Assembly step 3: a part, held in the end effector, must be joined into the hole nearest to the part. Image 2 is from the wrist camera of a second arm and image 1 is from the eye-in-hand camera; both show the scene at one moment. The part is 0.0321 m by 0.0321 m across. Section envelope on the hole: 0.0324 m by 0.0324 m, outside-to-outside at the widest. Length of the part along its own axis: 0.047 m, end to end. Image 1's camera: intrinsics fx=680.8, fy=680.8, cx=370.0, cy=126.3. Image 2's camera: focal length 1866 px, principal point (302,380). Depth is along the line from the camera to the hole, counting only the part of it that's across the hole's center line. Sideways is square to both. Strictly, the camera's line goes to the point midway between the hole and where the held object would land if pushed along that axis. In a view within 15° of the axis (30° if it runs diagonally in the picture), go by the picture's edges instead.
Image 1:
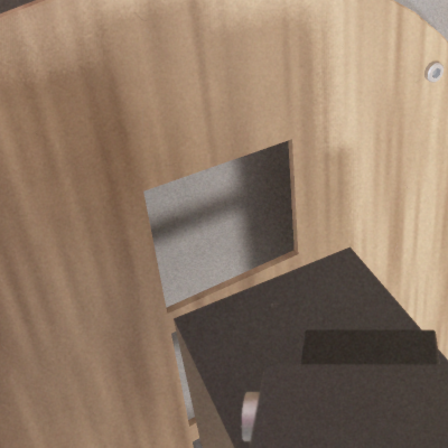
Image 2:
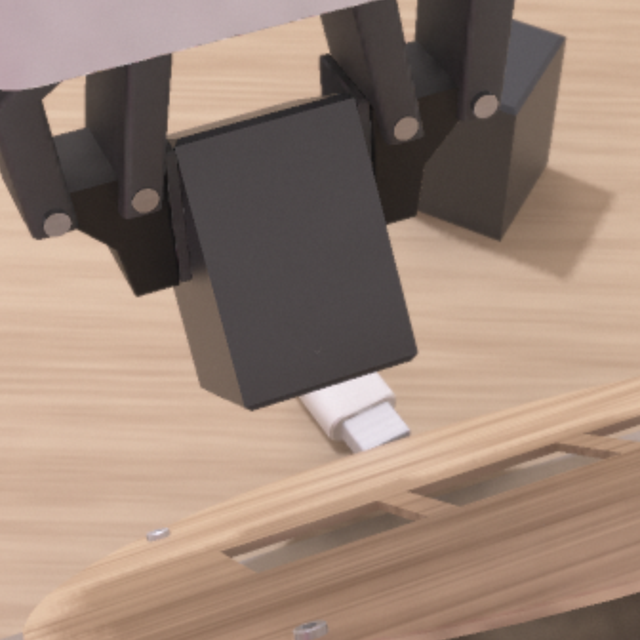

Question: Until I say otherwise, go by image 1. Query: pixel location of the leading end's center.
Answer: (271,341)
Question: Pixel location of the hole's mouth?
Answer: (229,226)
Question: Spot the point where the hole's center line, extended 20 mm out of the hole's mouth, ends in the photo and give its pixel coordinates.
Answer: (276,281)
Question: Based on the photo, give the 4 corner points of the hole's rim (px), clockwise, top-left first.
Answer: (143,191), (292,138), (298,254), (167,313)
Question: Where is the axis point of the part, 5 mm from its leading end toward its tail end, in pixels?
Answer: (283,360)
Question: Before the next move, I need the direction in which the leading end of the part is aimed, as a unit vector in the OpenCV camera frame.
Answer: [-0.52, -0.45, 0.73]
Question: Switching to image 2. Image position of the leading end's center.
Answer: (307,377)
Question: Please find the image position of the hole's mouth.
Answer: (320,534)
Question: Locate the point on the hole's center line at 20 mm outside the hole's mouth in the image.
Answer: (291,430)
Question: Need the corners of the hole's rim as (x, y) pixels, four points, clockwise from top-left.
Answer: (219,551), (377,500), (429,516), (257,573)
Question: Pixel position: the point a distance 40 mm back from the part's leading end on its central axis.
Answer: (250,159)
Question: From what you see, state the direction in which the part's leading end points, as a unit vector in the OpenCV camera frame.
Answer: [0.25, 0.95, 0.18]
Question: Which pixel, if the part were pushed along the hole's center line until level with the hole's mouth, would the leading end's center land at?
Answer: (350,531)
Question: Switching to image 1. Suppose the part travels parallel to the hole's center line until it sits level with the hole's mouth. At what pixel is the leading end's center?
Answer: (204,252)
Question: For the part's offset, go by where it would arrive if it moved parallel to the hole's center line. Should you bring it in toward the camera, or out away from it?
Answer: In toward the camera
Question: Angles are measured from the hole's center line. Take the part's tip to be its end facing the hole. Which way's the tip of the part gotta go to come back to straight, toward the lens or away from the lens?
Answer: Toward
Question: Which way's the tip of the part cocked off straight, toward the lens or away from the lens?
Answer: Away
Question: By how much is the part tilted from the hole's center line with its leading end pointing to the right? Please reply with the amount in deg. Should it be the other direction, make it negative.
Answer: 4
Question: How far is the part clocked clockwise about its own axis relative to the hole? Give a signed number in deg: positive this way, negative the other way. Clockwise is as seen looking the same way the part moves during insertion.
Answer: -1
